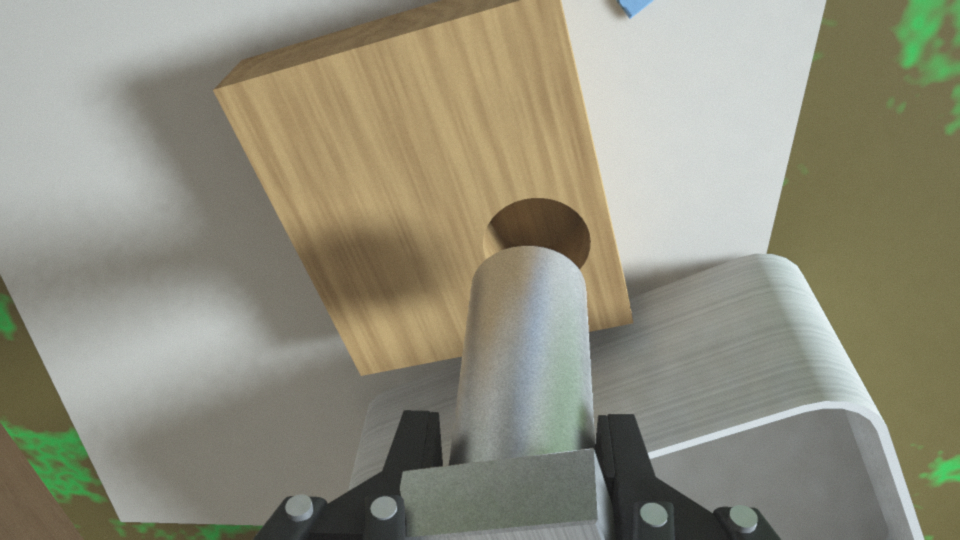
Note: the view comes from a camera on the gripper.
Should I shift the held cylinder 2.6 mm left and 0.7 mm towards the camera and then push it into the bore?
No. That move goes the wrong way. Tilt the held cylinder's back end 5° towards the camera, pivoting on its tip. Move the held cylinder 2.6 mm right and 0.7 mm towards the camera. Then guide it straight in.
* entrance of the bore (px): (536, 244)
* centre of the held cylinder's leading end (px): (528, 291)
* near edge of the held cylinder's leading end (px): (526, 245)
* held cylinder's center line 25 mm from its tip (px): (525, 359)
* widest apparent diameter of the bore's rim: 107 px
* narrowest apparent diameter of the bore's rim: 90 px
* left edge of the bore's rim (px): (483, 246)
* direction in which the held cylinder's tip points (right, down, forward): [0.07, -0.63, 0.77]
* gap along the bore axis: 21.5 mm
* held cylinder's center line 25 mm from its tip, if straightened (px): (528, 353)
